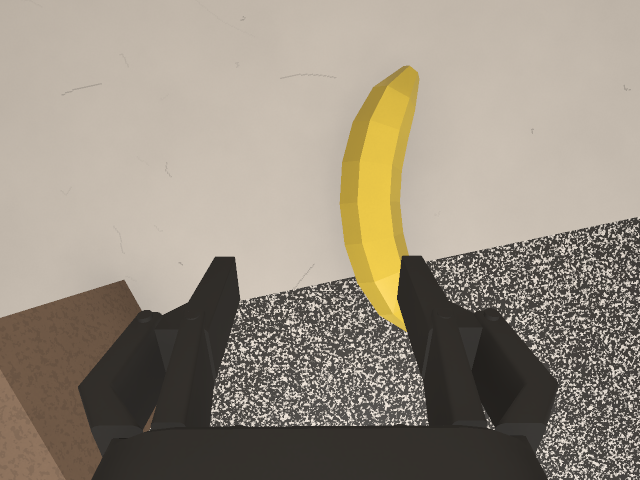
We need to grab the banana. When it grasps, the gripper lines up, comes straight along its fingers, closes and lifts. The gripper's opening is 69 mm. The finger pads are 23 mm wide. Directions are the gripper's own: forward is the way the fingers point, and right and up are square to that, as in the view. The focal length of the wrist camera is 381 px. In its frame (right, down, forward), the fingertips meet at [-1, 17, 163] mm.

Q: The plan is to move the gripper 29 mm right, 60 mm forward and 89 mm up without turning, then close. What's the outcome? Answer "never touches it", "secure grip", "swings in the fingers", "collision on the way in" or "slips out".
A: never touches it
